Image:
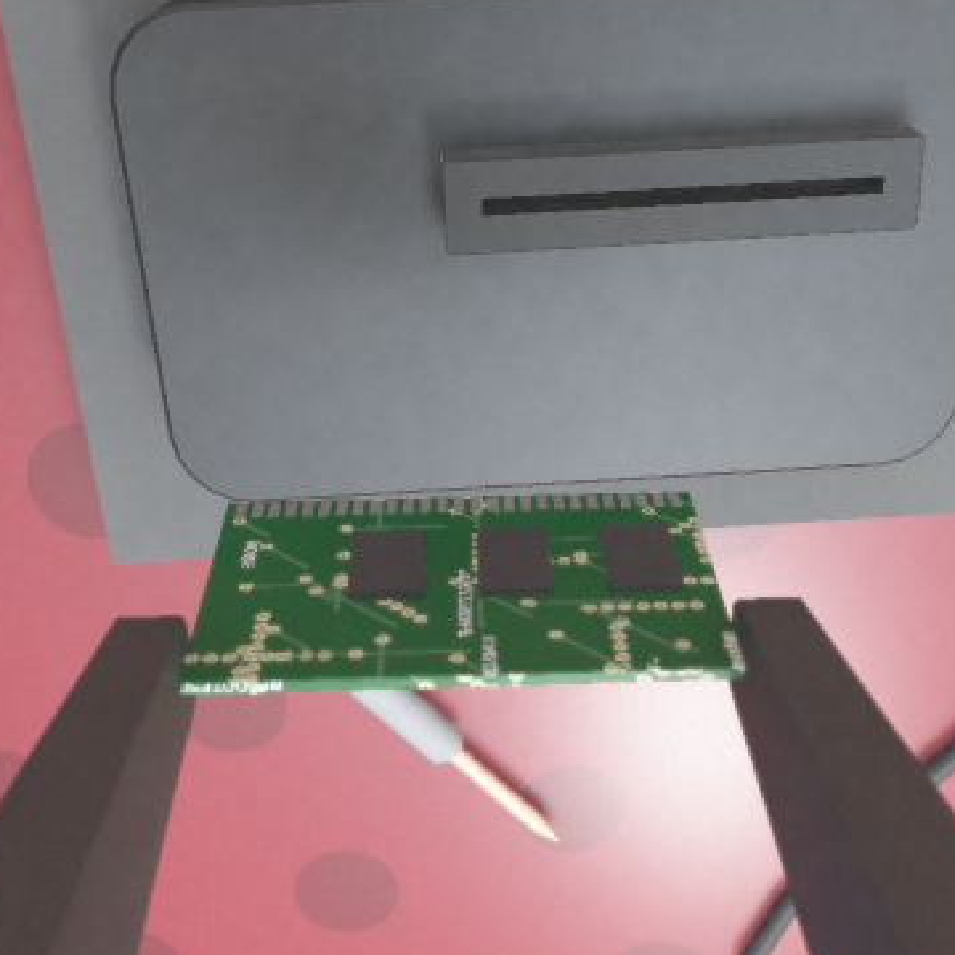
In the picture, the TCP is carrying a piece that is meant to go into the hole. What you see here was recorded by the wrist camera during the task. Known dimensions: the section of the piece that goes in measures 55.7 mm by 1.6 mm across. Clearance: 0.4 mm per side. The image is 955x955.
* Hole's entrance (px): [683, 196]
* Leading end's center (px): [460, 502]
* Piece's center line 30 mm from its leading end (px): [462, 635]
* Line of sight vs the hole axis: 15°
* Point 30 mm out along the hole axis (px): [720, 251]
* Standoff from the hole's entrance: 43.6 mm
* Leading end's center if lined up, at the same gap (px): [741, 282]
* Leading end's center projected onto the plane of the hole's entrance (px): [455, 381]
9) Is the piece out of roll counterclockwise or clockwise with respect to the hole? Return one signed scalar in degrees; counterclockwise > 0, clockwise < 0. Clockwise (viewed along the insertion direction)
-2
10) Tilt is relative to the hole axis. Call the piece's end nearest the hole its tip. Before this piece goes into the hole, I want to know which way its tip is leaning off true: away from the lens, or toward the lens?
Toward the lens
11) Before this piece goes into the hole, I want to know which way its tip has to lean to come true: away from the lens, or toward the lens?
Away from the lens
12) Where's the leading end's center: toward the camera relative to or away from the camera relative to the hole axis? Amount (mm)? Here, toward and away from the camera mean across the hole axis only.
Away, 16.2 mm
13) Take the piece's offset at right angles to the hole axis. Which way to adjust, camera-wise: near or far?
Near.
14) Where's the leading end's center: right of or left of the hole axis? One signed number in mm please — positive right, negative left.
-38.5
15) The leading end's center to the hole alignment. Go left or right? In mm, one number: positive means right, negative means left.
38.5
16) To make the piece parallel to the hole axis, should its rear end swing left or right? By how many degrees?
Right, 1°
